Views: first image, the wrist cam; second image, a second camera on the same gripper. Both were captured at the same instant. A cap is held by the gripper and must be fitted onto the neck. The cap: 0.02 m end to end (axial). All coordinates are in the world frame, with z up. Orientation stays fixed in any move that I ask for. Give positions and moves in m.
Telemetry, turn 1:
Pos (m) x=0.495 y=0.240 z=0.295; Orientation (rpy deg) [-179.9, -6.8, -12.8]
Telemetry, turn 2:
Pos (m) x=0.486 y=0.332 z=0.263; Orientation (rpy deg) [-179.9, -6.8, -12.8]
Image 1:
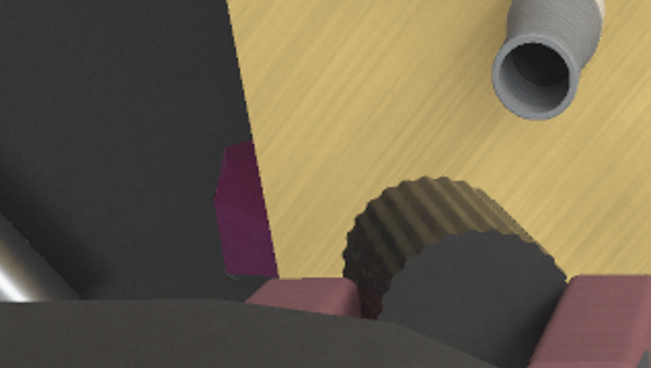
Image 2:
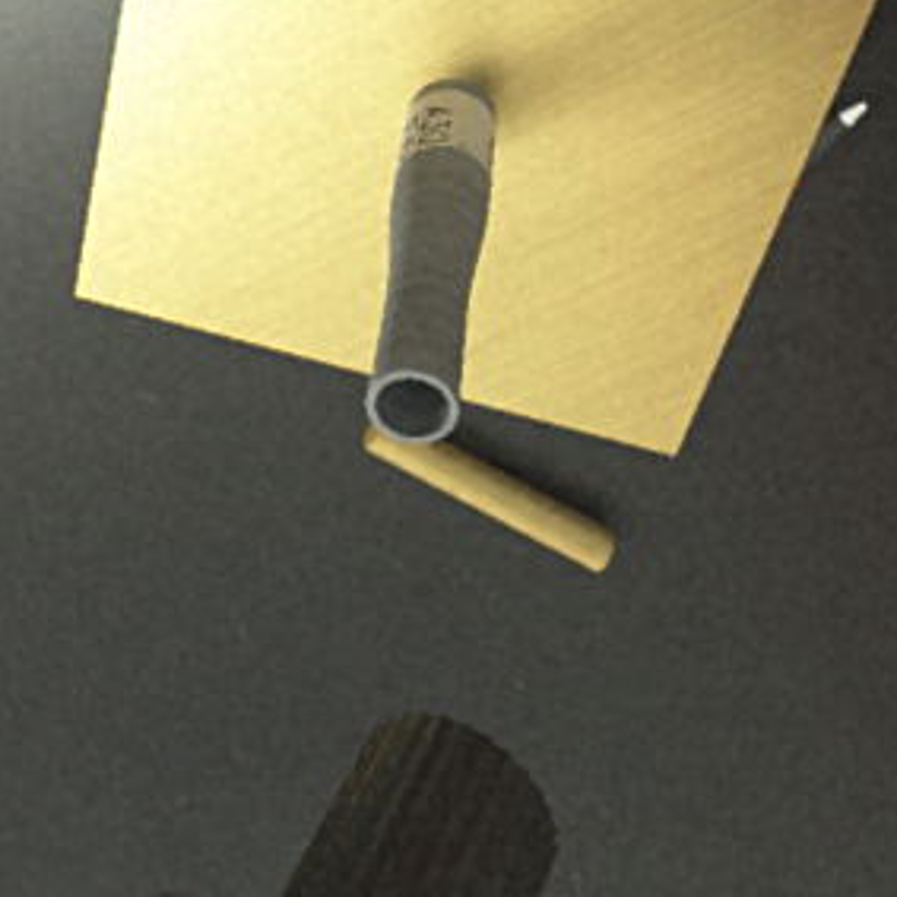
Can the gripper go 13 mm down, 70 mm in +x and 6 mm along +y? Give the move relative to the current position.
x=0.070 y=0.006 z=-0.013
